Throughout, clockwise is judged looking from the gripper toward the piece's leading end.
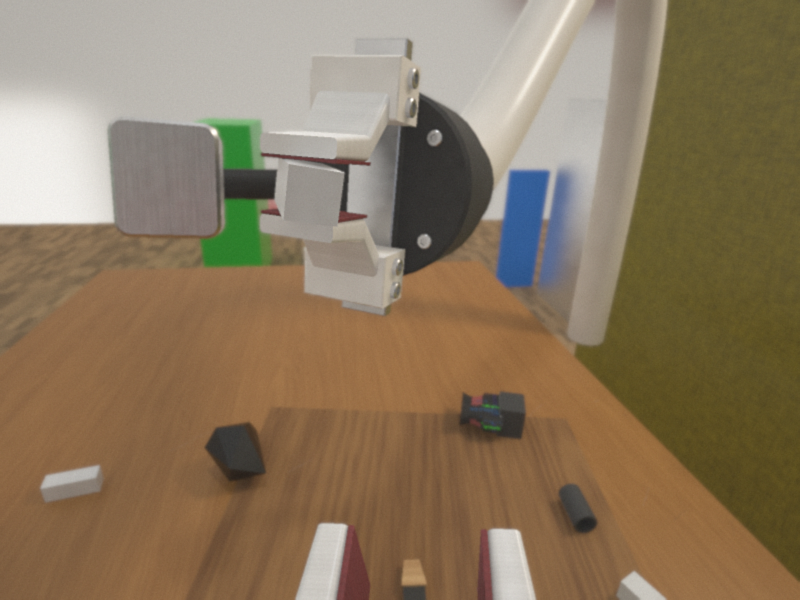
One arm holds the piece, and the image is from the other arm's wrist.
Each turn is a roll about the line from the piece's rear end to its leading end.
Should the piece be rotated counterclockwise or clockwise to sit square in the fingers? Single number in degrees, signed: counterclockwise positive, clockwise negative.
-4
